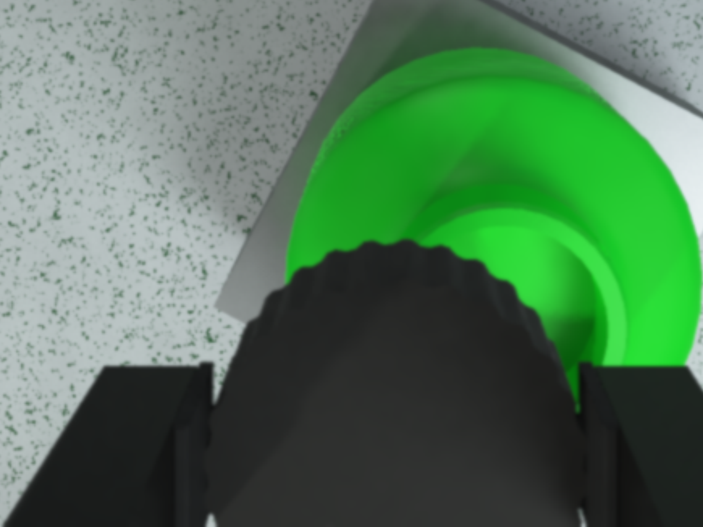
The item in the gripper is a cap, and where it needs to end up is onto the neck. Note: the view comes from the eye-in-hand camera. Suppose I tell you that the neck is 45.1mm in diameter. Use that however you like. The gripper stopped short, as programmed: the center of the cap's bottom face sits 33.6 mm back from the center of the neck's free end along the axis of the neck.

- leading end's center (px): (395, 411)
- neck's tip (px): (504, 329)
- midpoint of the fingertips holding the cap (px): (395, 430)
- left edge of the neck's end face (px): (384, 342)
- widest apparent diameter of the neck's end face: 243 px
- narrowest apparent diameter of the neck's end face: 240 px
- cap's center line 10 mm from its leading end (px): (395, 443)
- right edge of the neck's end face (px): (625, 316)
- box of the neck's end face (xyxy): [384, 209, 625, 450]
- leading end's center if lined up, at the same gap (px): (525, 416)
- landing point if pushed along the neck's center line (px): (397, 325)

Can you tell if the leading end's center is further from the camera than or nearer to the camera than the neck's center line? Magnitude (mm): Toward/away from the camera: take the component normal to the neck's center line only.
2.8 mm nearer

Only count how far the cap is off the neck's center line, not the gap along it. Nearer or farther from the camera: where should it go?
farther

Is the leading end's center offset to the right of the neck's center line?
no

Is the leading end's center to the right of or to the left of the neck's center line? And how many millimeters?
19.0 mm left
